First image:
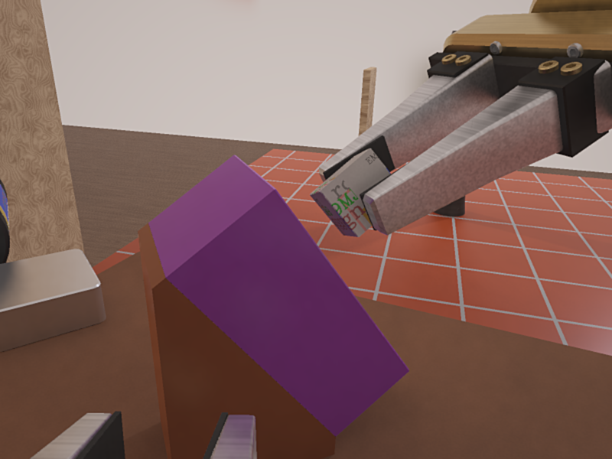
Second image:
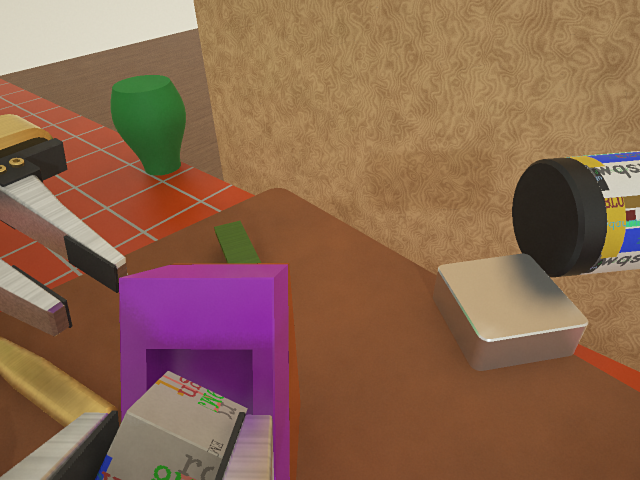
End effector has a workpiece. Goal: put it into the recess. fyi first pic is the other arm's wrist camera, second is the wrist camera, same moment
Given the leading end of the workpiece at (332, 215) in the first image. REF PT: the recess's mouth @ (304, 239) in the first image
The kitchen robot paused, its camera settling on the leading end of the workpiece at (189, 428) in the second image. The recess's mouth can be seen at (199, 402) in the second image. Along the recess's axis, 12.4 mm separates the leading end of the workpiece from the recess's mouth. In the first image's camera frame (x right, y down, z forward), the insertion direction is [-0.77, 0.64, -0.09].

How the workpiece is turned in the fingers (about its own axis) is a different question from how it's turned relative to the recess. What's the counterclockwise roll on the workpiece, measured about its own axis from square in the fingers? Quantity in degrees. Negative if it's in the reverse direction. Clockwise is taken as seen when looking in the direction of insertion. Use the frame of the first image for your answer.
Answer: -26
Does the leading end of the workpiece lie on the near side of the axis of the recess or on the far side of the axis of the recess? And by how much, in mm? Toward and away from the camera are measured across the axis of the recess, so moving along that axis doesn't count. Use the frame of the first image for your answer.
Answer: far side, 1.6 mm
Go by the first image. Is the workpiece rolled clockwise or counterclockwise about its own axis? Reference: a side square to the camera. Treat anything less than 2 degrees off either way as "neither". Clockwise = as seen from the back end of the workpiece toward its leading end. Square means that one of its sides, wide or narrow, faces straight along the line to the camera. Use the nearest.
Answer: counterclockwise
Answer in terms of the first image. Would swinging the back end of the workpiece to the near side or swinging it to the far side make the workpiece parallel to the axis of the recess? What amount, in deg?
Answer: near side, 1 degree
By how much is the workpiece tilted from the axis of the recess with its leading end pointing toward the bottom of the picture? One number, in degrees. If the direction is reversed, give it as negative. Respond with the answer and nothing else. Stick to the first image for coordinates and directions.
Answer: 1
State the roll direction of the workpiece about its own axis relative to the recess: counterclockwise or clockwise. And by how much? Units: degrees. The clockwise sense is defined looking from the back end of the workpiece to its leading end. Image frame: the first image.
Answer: clockwise, 26 degrees
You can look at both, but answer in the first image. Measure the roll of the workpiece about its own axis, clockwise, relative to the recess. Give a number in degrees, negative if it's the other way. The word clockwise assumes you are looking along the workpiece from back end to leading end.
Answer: 26
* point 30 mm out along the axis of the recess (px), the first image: (373, 181)
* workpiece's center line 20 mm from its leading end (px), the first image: (376, 177)
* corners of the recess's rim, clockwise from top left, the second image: (146, 348), (252, 349), (253, 456), (147, 455)
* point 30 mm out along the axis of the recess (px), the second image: (150, 470)
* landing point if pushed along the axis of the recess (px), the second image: (205, 405)
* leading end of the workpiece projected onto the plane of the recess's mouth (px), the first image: (304, 238)
